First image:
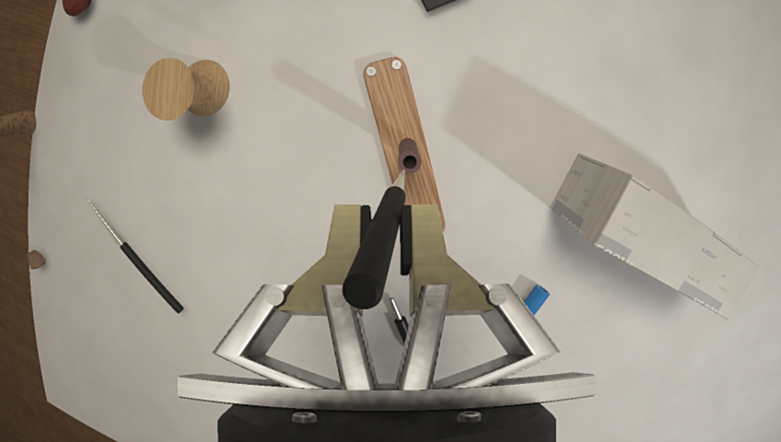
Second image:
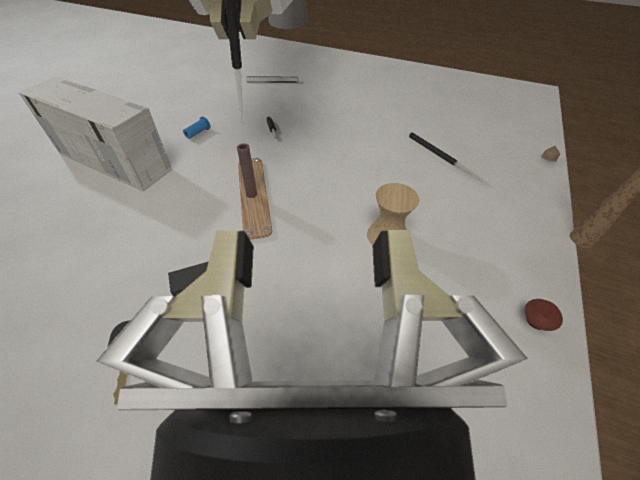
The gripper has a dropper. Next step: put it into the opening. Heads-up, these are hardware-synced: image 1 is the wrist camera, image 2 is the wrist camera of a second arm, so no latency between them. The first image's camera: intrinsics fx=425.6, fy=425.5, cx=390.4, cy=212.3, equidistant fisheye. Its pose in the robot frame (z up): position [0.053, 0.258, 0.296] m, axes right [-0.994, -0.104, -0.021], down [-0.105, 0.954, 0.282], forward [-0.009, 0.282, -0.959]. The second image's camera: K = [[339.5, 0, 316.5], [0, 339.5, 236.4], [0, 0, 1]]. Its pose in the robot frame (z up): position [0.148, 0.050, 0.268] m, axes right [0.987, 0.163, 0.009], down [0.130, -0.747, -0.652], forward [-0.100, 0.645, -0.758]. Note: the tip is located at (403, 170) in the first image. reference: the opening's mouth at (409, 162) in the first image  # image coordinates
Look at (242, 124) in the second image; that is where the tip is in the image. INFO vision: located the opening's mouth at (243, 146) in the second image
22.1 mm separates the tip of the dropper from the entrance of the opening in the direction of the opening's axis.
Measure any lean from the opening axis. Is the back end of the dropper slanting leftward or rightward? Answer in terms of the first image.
It slants leftward.
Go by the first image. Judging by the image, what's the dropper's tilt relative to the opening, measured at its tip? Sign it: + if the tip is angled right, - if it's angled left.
4°
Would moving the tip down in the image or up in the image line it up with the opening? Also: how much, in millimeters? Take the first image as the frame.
Up, 0.1 mm
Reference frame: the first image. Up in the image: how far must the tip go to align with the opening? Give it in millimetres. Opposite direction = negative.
0.1
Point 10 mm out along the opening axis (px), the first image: (410, 165)
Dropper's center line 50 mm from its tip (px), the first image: (393, 199)
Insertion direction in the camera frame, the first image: [0.02, -0.28, 0.96]
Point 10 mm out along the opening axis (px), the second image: (241, 136)
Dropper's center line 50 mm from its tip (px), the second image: (236, 61)
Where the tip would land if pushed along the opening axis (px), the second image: (246, 147)
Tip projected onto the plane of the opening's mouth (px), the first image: (403, 162)
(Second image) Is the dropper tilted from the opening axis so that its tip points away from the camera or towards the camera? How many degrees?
Away, 1 degree
